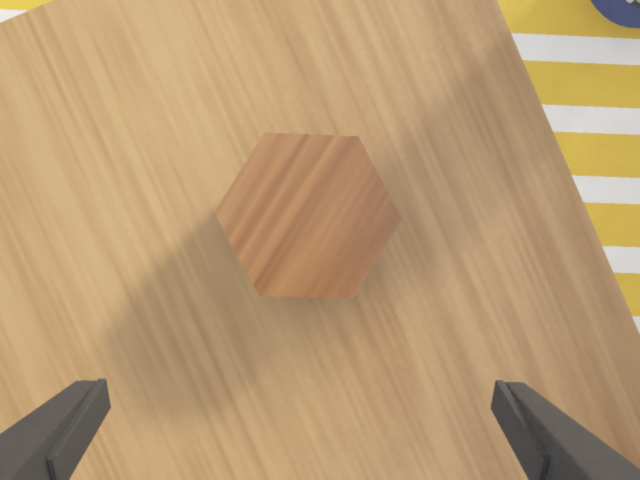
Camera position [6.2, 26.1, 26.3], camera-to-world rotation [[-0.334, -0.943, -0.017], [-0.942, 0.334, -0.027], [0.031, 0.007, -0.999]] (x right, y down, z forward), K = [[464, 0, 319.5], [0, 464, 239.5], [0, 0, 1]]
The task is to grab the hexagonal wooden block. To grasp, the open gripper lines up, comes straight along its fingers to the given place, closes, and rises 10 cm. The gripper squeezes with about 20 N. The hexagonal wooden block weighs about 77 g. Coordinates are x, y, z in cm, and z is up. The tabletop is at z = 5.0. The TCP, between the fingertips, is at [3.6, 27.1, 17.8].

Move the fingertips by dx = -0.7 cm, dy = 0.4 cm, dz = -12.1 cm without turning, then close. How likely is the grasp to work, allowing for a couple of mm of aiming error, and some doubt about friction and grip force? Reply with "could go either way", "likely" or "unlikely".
unlikely

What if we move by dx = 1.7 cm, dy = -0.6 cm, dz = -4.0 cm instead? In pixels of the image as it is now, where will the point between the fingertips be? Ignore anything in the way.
[304, 274]

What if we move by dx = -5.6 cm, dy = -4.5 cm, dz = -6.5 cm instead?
[489, 439]
